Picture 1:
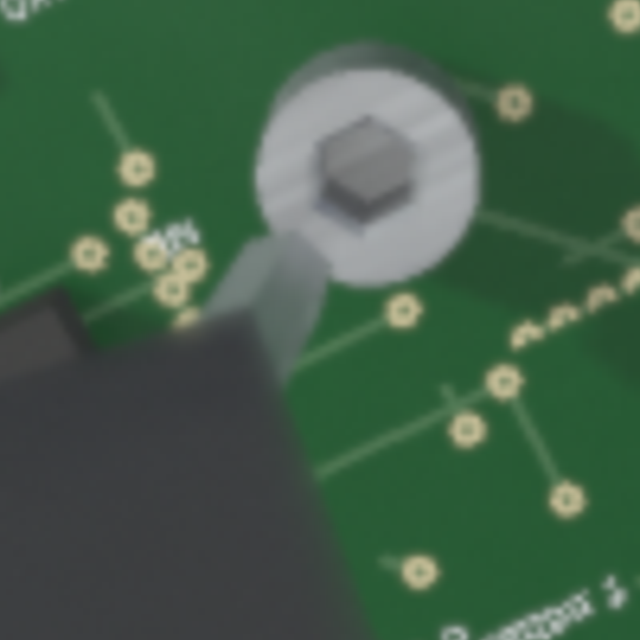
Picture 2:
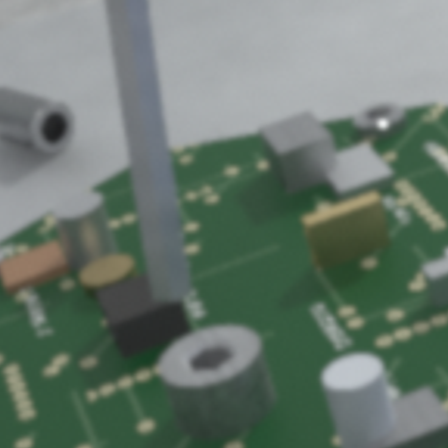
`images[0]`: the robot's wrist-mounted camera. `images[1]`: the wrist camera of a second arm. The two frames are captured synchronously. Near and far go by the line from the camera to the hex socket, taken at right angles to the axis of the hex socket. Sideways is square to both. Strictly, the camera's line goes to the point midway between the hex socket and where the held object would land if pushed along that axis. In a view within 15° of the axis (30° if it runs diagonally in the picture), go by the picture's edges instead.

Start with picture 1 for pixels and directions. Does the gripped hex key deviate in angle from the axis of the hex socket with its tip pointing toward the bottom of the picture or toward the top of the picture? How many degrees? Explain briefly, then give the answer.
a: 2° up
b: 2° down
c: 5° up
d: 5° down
Tip at (285, 275)
10 mm back along its center line: (262, 313)
If it were straight, that would be at (274, 334)
The difference has a component of 20.3 px toward the top of the picture
At about 21.89 px/mm, that's 20.3 / 21.89 = 0.9 mm
Its back end leans asin(0.9 / 10) = 5° that way, so its tip points toward the bottom of the picture
Answer: d
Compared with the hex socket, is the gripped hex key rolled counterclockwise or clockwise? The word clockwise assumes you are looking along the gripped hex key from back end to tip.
Clockwise
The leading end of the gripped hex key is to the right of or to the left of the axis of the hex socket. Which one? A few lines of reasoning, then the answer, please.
Tip at (285, 275), hex socket at (367, 177)
Gap along the axis ≈ 5.5 mm
Pushed straight in, it lands at (290, 245)
Its miss has a component of 77.7 px left
Scale that way ≈ 20.8 px/mm
Offset = 77.7 / 20.8 = 3.7 mm
Answer: Left
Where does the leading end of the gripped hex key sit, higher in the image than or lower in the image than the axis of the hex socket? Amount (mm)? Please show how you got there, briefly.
Tip at (285, 275), hex socket at (367, 177)
Gap along the axis ≈ 5.5 mm
Pushed straight in, it lands at (290, 245)
Its miss has a component of 67.5 px toward the bottom of the picture
Scale that way ≈ 20.19 px/mm
Offset = 67.5 / 20.19 = 3.3 mm
Answer: 3.3 mm lower
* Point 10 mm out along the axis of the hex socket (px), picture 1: (362, 229)
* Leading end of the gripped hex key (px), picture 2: (172, 293)
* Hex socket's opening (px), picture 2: (209, 355)
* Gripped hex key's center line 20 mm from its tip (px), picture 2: (142, 110)
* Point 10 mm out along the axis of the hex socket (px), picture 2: (184, 270)
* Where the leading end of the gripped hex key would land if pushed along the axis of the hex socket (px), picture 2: (186, 338)
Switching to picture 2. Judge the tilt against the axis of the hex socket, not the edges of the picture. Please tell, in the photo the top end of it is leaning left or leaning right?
right
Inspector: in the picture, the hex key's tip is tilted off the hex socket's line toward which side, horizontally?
Left
